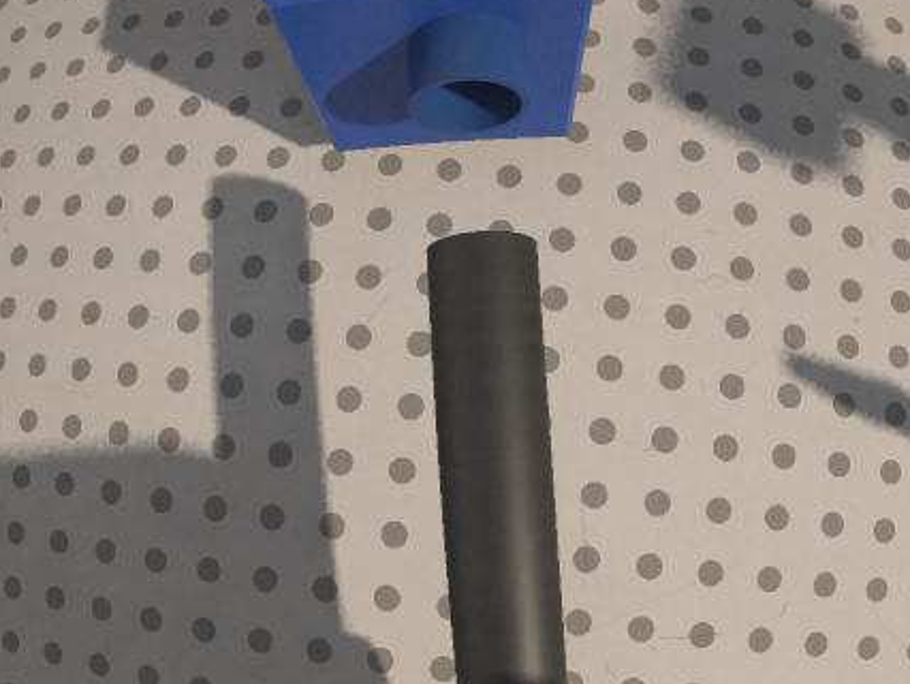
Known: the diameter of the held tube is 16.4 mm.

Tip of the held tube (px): (481, 247)
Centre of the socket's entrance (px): (468, 107)
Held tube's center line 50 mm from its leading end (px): (504, 587)
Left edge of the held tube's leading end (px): (426, 251)
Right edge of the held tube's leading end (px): (536, 244)
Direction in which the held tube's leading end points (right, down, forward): [-0.07, -1.00, -0.01]
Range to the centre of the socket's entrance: 12.7 cm
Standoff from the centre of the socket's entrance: 25.0 mm
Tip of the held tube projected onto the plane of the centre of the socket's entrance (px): (475, 102)
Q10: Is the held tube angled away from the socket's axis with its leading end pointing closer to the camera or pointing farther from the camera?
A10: Closer
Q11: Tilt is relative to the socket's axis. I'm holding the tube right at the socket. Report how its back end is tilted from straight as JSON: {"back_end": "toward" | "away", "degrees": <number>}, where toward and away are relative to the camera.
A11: {"back_end": "away", "degrees": 2}
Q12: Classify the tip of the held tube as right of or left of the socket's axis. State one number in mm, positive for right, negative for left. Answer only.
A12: +1.1
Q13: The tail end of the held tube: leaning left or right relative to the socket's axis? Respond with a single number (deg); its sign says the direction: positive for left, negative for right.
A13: -1
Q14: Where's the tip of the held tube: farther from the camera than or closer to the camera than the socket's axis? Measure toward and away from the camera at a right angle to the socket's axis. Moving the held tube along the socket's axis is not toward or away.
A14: Closer
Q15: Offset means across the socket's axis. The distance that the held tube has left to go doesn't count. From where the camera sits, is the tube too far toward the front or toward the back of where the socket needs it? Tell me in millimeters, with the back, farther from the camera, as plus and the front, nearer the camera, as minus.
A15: -1.6 mm
